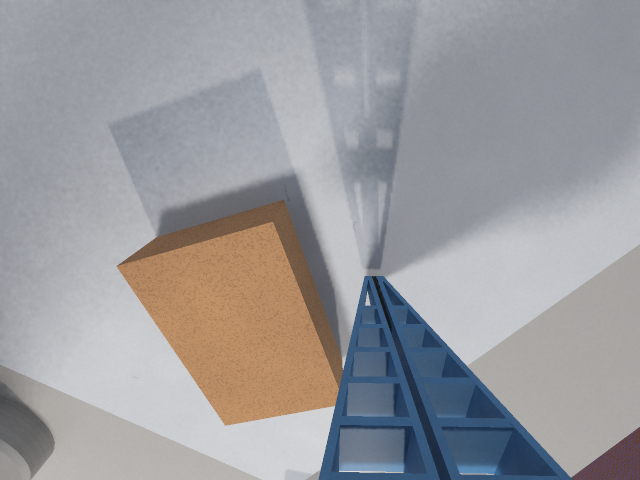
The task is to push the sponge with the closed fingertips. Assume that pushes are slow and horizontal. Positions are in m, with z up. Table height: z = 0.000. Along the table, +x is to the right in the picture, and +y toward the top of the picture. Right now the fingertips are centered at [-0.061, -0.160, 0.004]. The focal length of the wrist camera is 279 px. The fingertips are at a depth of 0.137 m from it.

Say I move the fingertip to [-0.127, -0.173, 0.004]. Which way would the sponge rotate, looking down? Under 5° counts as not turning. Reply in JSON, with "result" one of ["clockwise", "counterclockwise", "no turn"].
{"result": "counterclockwise"}

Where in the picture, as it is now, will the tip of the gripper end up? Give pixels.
[243, 300]
